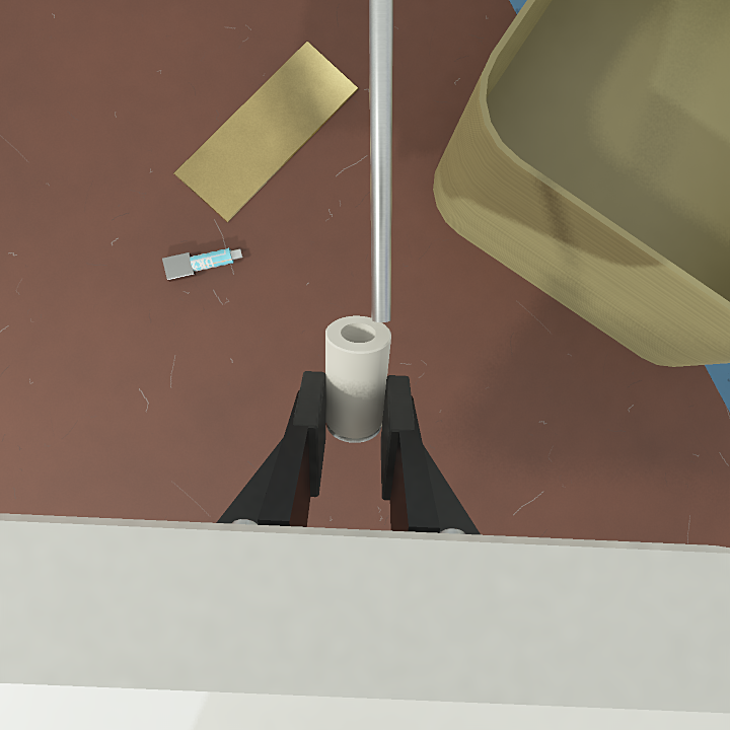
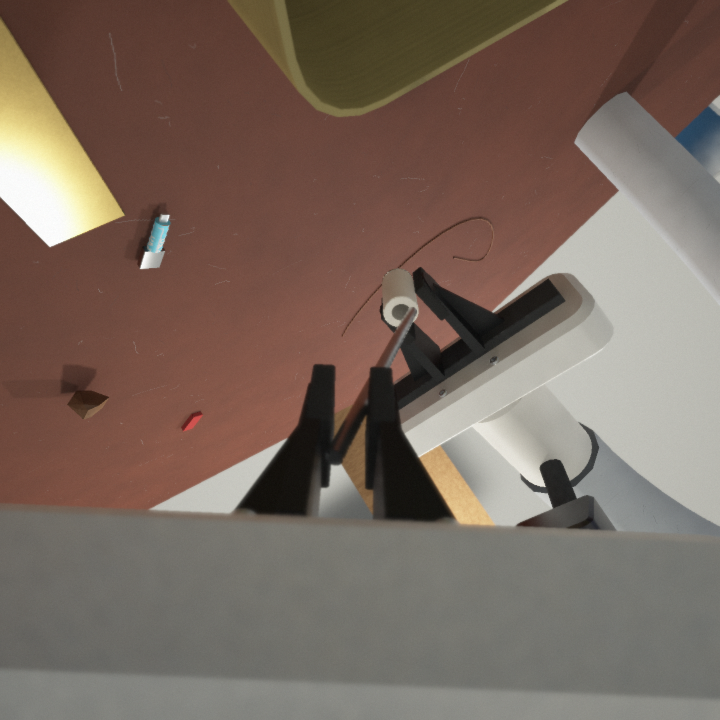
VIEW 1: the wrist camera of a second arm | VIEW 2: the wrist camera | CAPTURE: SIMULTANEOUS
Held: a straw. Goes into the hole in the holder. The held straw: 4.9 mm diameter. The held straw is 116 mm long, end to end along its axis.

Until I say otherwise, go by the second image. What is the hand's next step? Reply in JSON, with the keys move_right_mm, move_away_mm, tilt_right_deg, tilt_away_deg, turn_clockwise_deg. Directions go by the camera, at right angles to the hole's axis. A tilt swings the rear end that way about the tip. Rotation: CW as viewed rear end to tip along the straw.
{"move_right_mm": -5.4, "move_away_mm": 2.1, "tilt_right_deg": 13, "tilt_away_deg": 13, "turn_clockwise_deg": 0}
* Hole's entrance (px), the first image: (358, 332)
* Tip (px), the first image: (381, 320)
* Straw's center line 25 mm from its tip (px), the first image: (381, 216)
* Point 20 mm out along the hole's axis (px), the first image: (361, 261)
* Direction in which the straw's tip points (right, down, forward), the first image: [0.02, 0.94, 0.35]
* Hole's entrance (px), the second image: (401, 312)
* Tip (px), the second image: (412, 311)
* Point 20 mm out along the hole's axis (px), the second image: (403, 333)
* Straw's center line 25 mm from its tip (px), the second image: (402, 329)
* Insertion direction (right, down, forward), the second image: [0.02, -0.59, 0.81]
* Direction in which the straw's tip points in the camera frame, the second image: [0.28, -0.41, 0.87]
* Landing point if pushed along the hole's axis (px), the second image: (411, 306)
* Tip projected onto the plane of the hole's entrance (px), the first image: (380, 336)
